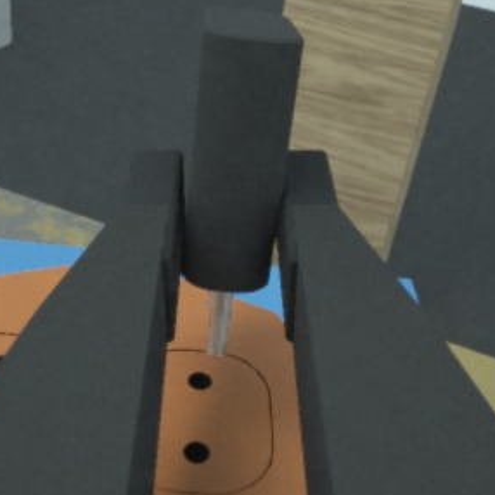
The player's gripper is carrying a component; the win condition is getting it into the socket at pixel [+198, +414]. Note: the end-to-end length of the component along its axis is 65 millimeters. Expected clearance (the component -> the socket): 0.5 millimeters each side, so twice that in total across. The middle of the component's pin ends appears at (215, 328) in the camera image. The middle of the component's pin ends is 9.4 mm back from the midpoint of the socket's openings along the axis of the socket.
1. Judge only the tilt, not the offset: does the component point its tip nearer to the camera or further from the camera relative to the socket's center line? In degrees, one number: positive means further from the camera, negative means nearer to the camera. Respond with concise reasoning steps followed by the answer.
If it were straight, the component would be seen about 49° from end-on
It's seen about 60° from end-on
Its upper end leans 60 - 49 = 11° further from the camera, so its tip points nearer to the camera
Answer: -11
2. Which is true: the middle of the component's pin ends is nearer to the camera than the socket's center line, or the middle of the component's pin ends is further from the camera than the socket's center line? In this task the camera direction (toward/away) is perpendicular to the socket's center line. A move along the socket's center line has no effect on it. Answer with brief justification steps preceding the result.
Tip at (215, 328), socket at (198, 414)
Gap along the axis ≈ 9.4 mm
Pushed straight in, it lands at (210, 360)
Its miss has a component of 55.4 px further from the camera
Scale that way ≈ 3.44 px/mm
Offset = 55.4 / 3.44 = 16.1 mm
Answer: Further
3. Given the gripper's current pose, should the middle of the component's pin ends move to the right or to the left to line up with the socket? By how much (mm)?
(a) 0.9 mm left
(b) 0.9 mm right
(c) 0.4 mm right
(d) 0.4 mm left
a
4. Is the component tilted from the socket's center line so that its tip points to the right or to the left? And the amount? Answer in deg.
Right, 1°
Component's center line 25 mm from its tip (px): (227, 222)
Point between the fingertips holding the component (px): (230, 187)
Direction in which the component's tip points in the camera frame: [-0.12, 0.92, 0.37]
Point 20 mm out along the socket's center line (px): (208, 342)
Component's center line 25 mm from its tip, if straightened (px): (229, 233)
